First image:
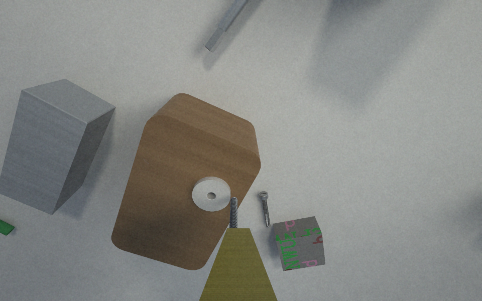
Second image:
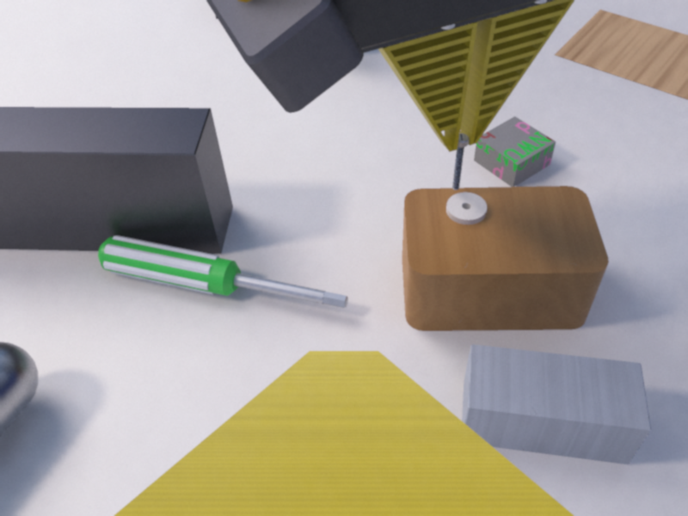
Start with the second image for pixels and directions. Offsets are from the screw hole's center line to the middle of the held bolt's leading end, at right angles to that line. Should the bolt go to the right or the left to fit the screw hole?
It should go to the right.
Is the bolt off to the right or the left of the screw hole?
It's off to the left.
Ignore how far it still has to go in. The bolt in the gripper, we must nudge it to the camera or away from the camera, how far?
To the camera, 8.1 mm.
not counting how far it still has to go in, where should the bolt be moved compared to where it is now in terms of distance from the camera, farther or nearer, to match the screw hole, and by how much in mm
nearer, 8.1 mm
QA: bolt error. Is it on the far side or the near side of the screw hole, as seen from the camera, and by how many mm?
Far side, 8.1 mm
